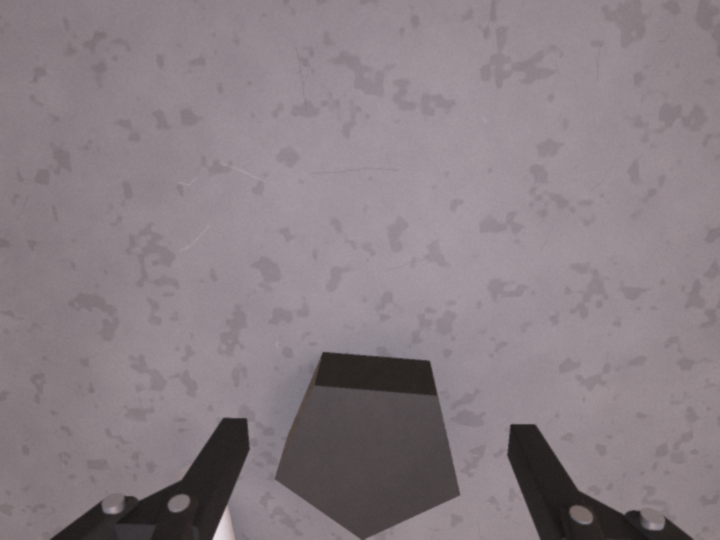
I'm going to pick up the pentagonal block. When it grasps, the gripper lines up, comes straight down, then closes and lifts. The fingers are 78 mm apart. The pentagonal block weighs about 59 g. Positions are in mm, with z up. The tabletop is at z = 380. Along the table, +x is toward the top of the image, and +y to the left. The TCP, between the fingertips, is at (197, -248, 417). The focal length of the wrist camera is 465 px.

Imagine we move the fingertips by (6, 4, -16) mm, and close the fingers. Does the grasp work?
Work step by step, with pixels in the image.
Open fingertips: (246, 388) and (484, 392)
Their height above the table: 21 mm
Way in: clear.
The fingers overlap it by 3 mm from their tips.
Width at the pads: 43 mm
Once gripped, the pads press on it about 20° from head-on.
Weight: about 59 g
Center of mass: (370, 439), 25 mm horizontally from the middle of where it's gripped
The pads can hold that.
Answer: Yes

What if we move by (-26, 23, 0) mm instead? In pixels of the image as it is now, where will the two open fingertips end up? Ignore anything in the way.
(183, 500) and (427, 507)

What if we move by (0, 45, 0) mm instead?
(102, 430) and (356, 436)

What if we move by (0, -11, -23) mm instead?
(297, 394) and (523, 398)

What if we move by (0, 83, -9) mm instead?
(6, 410) and (240, 415)

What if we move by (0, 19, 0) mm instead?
(185, 432) and (442, 438)

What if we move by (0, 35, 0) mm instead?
(135, 431) and (390, 437)

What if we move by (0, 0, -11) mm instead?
(257, 414) and (499, 419)
